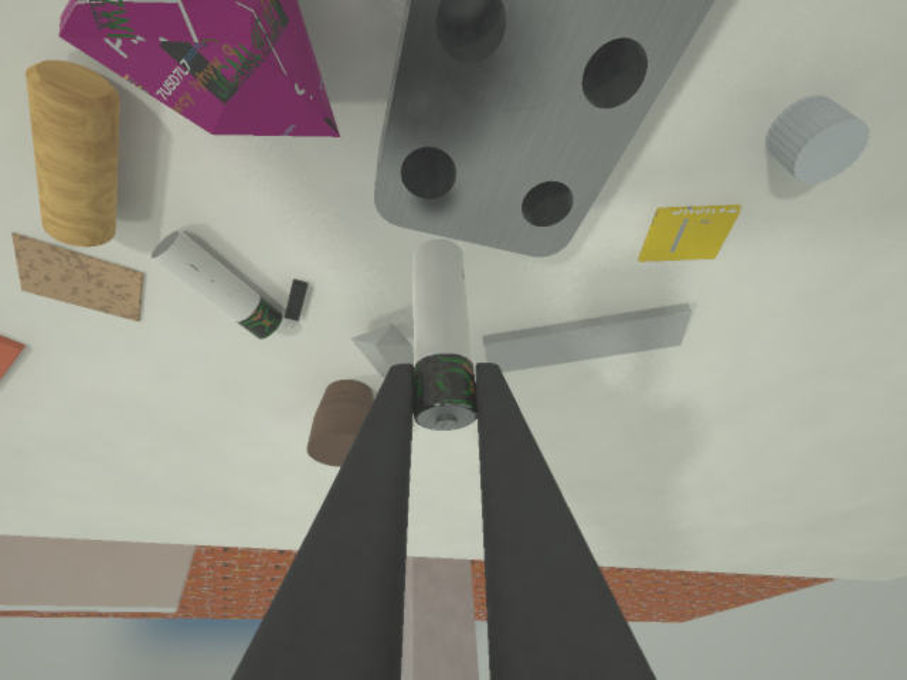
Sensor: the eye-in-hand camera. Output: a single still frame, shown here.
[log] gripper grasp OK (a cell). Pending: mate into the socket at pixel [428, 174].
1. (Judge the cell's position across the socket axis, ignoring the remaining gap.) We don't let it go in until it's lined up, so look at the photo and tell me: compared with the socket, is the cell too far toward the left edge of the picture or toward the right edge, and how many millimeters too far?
Toward the right edge, 1.7 mm

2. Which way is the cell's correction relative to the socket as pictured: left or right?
Left

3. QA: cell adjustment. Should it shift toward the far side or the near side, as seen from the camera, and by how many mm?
Near side, 16.4 mm

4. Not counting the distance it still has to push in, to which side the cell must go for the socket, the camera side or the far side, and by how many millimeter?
To the camera side, 16.4 mm.

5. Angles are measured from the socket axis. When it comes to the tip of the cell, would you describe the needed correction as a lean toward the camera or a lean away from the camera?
Away

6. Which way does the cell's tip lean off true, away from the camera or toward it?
Toward

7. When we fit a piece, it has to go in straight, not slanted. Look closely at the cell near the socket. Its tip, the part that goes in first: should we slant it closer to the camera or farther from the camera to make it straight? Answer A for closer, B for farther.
B
